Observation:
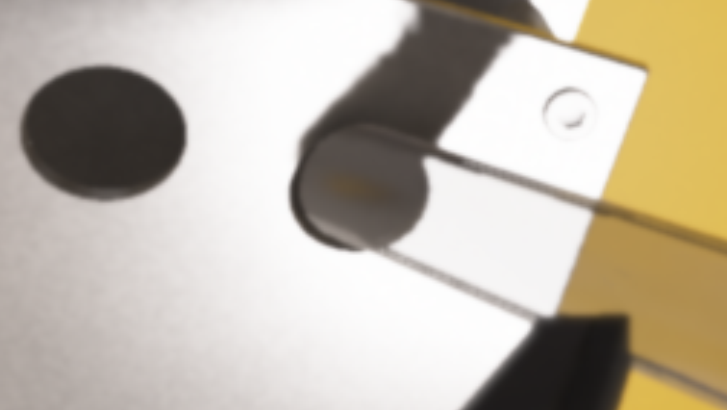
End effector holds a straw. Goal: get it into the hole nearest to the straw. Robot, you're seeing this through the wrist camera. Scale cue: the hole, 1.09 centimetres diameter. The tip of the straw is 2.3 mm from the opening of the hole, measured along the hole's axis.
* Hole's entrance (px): (360, 192)
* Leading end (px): (358, 181)
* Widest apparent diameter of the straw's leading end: 122 px
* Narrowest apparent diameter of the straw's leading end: 106 px
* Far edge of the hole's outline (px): (365, 253)
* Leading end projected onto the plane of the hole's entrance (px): (358, 172)
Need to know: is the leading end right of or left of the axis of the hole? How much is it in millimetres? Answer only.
0.0 mm
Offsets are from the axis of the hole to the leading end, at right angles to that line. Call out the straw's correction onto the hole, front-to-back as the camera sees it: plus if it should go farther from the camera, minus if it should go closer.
+1.8 mm
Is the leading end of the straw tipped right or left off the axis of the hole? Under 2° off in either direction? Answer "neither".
Left
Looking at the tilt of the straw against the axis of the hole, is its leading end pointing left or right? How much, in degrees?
Left, 26°
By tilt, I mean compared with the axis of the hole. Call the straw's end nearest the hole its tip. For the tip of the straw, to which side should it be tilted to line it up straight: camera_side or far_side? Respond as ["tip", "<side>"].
["tip", "camera_side"]
